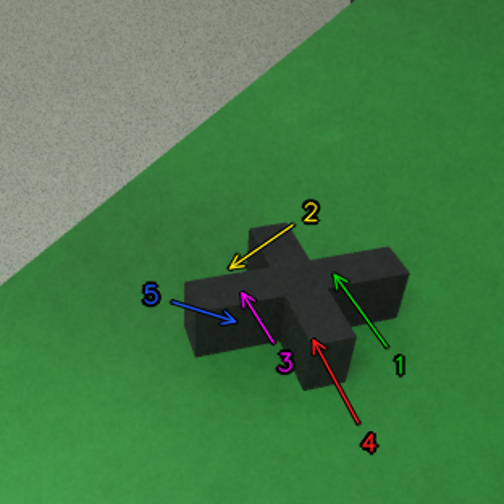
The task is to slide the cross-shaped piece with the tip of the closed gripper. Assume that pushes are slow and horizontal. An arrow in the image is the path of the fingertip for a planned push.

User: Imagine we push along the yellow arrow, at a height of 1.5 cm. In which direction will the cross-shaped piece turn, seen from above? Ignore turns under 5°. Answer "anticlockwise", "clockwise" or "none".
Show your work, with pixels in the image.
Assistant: The push goes from (293, 224) to (230, 267).
In the image, it goes mostly left.
The center of mass is at (294, 300).
The push's line passes above the center of mass.
Pushing left, above the center of mass, turns it counterclockwise.
Answer: anticlockwise
